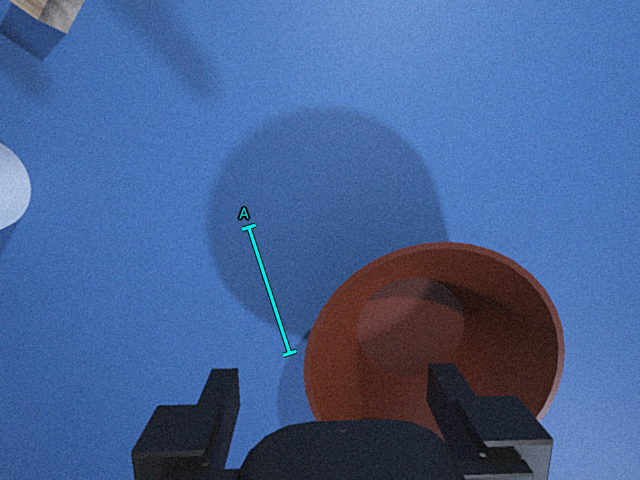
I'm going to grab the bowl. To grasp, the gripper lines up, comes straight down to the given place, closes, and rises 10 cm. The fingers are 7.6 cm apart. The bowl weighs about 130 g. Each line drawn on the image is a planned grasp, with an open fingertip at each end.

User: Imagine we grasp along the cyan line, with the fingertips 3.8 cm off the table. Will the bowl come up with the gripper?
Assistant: No.
